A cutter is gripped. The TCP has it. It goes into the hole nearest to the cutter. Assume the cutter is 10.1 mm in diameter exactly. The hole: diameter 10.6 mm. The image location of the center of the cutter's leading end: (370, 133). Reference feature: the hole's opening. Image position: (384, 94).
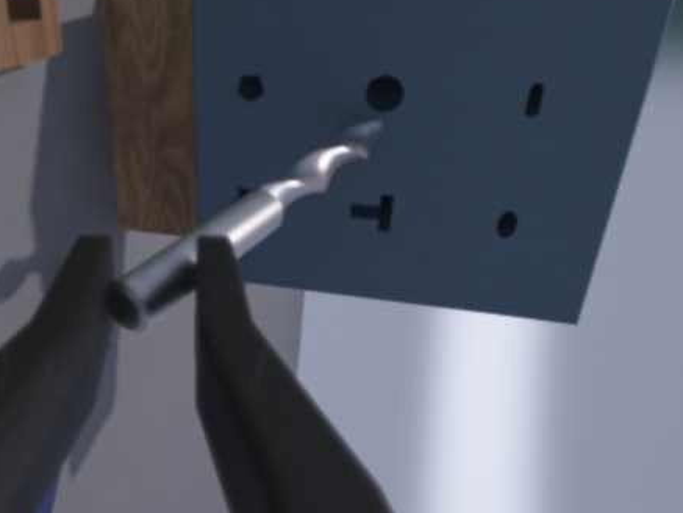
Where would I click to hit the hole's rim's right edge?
(403, 94)

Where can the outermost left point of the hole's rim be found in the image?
(364, 94)

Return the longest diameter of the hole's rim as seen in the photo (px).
39 px

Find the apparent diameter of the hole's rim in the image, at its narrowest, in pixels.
36 px

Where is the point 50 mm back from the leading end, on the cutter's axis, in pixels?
(283, 195)

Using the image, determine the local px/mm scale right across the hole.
3.7

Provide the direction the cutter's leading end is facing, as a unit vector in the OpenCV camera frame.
[0.61, -0.39, 0.69]

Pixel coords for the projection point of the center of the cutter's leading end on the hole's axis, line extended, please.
(384, 95)

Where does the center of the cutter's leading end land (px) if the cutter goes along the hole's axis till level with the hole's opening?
(371, 132)

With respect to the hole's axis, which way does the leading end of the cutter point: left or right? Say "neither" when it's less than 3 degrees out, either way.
Right

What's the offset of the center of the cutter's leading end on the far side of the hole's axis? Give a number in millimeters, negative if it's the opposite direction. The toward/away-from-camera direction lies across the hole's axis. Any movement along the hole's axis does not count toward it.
11.4

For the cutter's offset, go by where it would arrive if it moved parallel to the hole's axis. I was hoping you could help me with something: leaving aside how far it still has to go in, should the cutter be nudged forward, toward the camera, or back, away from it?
forward

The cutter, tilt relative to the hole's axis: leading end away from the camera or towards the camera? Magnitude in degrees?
Towards, 1.2 degrees

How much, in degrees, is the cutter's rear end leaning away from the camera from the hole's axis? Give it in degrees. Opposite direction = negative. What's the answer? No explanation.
1.2

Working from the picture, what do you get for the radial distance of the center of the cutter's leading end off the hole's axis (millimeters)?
11.8 mm
